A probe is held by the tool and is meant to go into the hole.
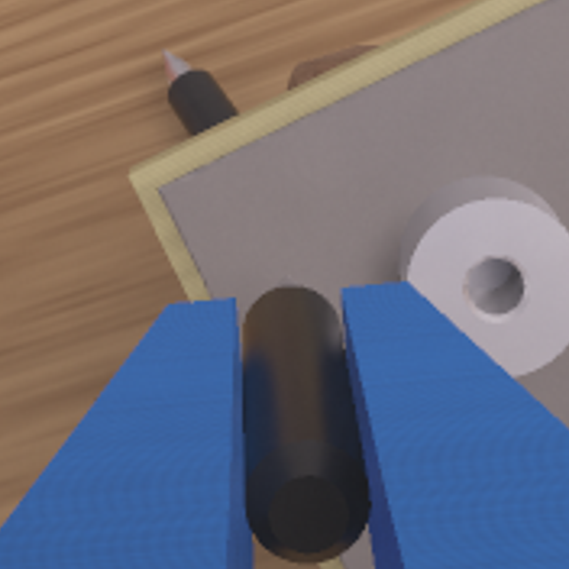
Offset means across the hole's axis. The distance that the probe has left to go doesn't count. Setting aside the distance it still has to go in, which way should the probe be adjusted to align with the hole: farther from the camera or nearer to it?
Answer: Farther
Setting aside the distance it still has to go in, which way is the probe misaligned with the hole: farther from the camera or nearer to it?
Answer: Nearer
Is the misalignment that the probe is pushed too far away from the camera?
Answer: No
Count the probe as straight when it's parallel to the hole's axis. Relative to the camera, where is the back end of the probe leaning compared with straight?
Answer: Away from the camera
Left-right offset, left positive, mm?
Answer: 24 mm
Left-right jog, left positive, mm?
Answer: -24 mm
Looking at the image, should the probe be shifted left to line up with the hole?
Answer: No
